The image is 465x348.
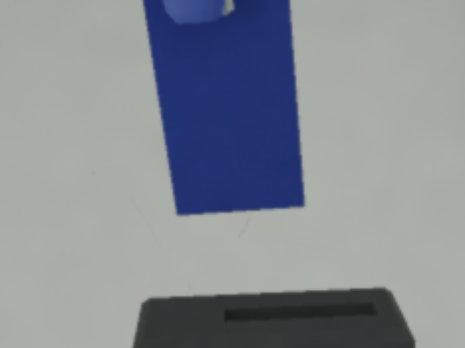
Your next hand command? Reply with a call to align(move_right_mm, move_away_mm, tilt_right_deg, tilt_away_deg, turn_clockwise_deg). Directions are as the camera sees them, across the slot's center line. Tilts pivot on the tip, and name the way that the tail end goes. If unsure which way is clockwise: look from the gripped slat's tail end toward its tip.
align(8.1, -22.3, 4, 2, -6)
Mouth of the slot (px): (300, 311)
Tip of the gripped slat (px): (241, 208)
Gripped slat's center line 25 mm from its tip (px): (221, 40)
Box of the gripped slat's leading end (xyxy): [176, 199, 304, 216]
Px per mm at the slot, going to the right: 7.5
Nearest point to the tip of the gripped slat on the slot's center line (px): (299, 262)
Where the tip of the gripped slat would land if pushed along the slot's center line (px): (242, 251)
